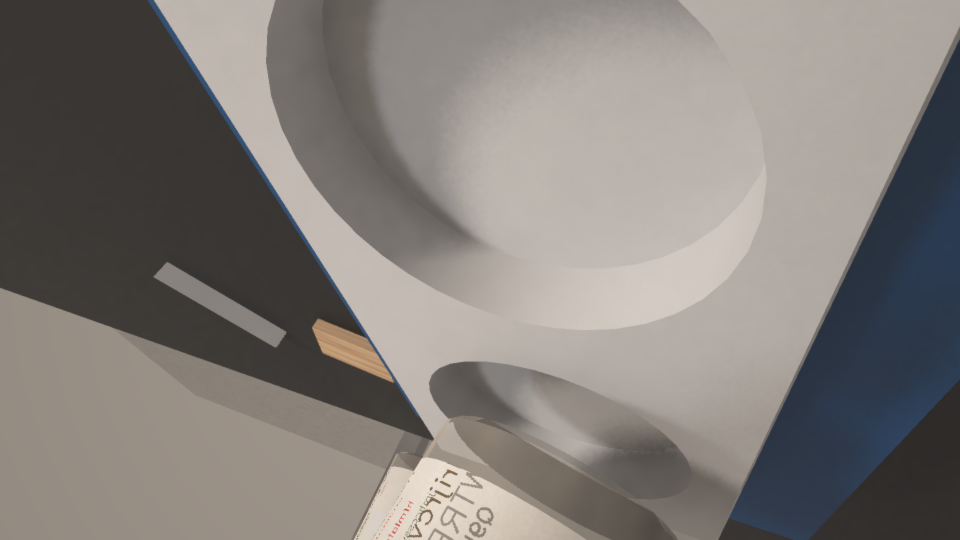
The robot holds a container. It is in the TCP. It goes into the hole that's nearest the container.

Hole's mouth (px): (550, 436)
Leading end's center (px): (557, 486)
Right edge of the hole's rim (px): (685, 489)
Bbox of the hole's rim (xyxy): [429, 361, 691, 498]
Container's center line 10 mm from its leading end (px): (539, 523)
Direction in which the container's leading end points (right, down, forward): [0.50, -0.74, 0.45]
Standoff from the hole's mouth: 14.0 mm
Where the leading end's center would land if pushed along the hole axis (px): (573, 435)
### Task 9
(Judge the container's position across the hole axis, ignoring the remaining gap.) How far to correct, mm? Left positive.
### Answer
5.8 mm
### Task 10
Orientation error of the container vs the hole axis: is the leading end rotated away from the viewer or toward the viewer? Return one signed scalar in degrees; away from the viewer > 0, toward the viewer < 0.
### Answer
-4
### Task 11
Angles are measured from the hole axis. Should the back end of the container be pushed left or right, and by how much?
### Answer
Right, 8°
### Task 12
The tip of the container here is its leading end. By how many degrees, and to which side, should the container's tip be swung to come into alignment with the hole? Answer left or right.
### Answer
8 degrees, left
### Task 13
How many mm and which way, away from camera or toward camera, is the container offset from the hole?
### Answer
7.0 mm toward the camera.
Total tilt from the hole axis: 9 degrees
